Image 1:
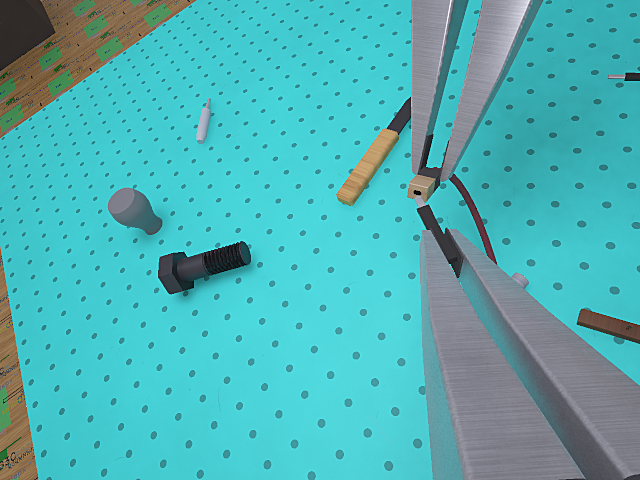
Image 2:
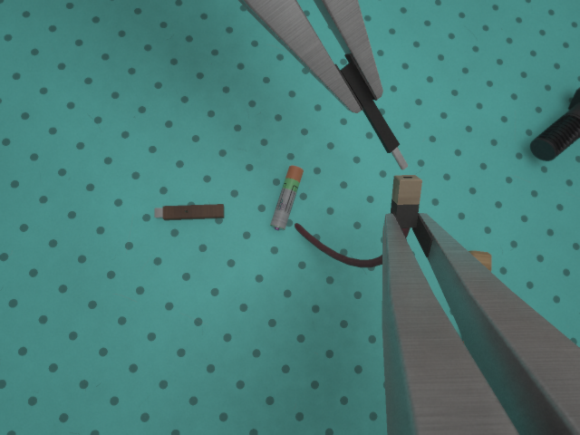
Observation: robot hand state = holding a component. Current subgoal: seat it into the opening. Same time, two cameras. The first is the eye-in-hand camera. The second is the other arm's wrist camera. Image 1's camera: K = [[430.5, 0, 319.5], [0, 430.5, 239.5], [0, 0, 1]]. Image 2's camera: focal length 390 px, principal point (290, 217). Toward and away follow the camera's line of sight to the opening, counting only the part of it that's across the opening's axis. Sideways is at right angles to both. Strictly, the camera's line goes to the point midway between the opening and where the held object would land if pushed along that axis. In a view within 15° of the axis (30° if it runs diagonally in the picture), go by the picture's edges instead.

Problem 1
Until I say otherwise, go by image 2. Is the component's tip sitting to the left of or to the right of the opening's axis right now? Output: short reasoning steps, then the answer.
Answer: Tip at (404, 167), opening at (407, 177)
Gap along the axis ≈ 4.5 mm
Pushed straight in, it lands at (403, 177)
Its miss has a component of 3.9 px to the left
Scale that way ≈ 2.24 px/mm
Offset = 3.9 / 2.24 = 1.7 mm
=> left
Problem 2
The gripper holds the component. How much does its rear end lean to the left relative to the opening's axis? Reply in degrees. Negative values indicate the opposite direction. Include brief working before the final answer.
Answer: Tip at (404, 167)
50 mm back along its center line: (348, 72)
If it were straight, that would be at (417, 49)
The difference has a component of 65.4 px to the left
At about 2.46 px/mm, that's 65.4 / 2.46 = 26.6 mm
Its rear end leans asin(26.6 / 50) = 32° that way, so its tip points to the right
=> 32
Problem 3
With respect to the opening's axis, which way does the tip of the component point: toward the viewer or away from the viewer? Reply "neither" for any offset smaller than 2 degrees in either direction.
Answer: away
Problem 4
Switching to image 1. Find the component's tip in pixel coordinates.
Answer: (417, 197)
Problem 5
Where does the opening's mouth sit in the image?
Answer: (417, 192)
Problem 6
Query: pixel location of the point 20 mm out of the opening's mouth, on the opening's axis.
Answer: (402, 209)
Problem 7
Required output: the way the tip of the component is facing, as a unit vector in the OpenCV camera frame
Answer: [-0.06, -0.57, 0.82]
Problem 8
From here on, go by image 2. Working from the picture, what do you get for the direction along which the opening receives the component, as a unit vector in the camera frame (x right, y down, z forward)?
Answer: [0.01, 0.93, 0.38]
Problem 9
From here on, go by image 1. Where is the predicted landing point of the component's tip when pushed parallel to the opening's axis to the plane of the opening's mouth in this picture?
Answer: (420, 193)
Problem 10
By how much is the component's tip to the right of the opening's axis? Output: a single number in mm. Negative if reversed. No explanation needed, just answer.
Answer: 1.7
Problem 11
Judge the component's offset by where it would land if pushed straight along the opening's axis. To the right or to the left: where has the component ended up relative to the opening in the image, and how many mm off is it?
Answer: To the right, 1.7 mm
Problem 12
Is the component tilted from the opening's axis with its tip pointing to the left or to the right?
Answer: left
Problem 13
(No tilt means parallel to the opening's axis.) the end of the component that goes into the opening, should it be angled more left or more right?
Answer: right
